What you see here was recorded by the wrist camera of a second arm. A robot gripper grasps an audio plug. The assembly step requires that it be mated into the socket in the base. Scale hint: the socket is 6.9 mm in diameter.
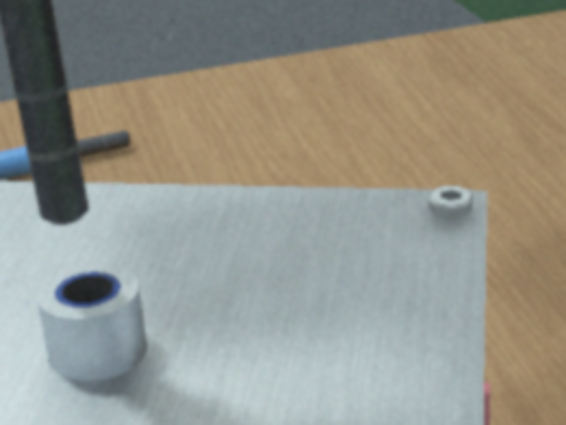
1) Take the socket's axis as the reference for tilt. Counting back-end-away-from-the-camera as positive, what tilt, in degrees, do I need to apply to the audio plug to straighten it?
-5 degrees
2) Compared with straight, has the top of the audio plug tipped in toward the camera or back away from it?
It has tipped 5 degrees back away from the camera.
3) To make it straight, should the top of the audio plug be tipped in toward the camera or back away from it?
It should be tipped 5 degrees in toward the camera.
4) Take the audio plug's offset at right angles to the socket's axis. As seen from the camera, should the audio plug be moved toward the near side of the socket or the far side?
near
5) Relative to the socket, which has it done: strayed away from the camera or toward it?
away
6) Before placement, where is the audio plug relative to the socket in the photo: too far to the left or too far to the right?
It's too far to the left.
